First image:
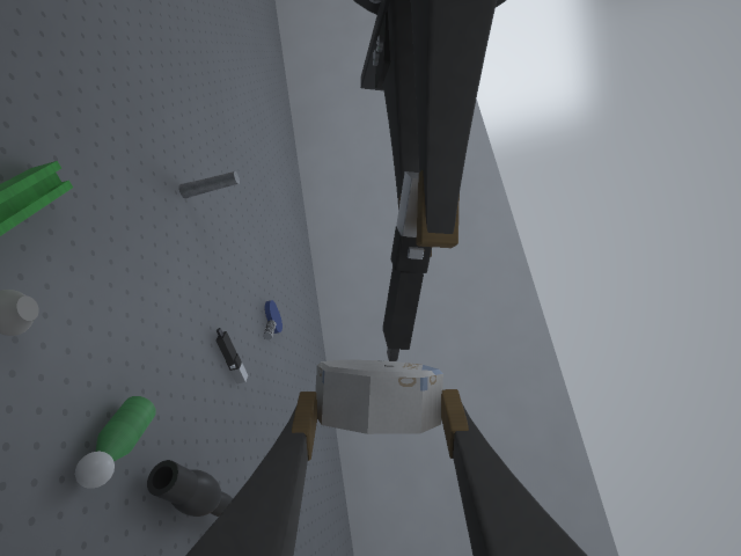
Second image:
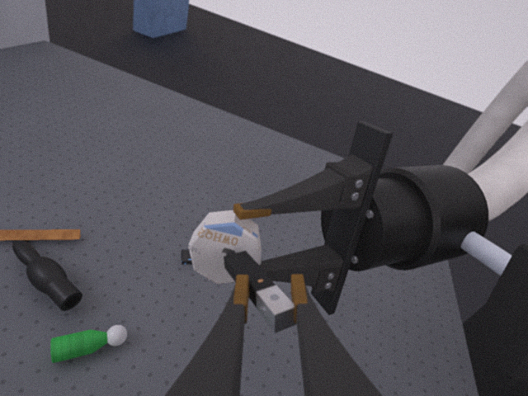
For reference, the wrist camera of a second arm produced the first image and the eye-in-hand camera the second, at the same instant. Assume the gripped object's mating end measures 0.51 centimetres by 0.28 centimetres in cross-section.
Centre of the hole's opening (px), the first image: (388, 366)
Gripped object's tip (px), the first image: (392, 357)
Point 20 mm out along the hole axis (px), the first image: (392, 299)
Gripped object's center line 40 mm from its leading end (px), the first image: (414, 229)
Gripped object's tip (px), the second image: (230, 253)
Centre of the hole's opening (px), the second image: (227, 251)
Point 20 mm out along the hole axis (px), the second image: (223, 274)
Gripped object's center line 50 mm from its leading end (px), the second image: (280, 313)
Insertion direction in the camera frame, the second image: [0.00, -0.38, 0.92]
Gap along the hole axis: 2.8 mm
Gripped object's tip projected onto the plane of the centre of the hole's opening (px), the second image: (230, 250)
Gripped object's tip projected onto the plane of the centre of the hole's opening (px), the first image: (391, 366)
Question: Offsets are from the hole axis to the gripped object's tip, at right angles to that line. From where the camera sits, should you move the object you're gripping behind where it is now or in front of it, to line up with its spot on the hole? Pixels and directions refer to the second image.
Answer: Behind
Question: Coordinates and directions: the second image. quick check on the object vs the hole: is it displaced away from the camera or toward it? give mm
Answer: toward the camera, 0.9 mm
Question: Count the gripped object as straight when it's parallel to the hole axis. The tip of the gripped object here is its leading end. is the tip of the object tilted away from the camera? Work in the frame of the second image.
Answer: yes
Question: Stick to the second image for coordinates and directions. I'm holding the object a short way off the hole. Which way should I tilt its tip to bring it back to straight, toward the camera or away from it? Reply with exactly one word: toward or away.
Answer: toward
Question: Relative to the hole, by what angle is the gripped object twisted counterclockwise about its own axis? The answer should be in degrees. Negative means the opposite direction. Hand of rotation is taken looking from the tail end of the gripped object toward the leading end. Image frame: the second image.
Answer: 16
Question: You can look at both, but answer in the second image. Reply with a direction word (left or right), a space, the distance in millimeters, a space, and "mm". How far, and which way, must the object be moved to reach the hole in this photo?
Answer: left 1.5 mm
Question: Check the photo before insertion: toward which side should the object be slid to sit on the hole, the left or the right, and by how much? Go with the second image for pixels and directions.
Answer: The left, 1.5 mm
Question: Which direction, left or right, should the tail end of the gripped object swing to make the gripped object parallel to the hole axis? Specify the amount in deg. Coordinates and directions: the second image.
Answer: Left, 27 degrees
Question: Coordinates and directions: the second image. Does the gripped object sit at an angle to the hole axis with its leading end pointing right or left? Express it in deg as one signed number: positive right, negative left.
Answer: -27
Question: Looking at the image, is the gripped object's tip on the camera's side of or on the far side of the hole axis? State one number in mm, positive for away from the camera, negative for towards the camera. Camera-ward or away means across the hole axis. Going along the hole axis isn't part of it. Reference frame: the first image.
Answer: -1.5
